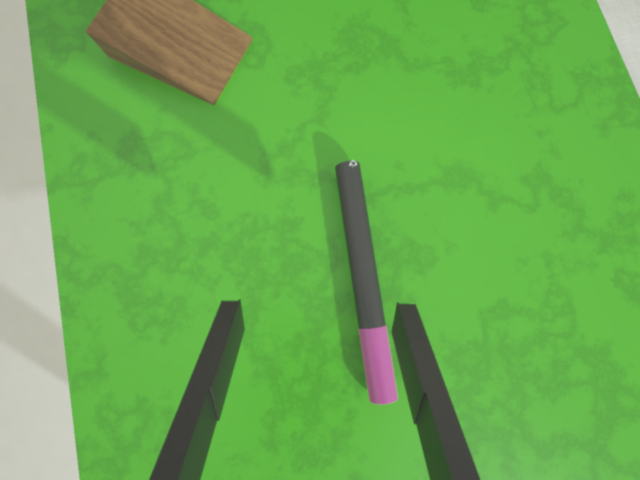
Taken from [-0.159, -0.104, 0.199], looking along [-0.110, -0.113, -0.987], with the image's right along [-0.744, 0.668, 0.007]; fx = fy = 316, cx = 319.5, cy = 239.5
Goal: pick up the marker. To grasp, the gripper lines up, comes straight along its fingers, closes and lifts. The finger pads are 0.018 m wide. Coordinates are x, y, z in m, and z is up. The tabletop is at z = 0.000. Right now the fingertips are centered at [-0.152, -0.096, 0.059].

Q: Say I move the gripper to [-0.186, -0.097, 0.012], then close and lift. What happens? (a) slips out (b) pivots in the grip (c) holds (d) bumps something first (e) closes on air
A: c

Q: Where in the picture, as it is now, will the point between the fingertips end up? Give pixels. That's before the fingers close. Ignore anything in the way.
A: [359, 268]
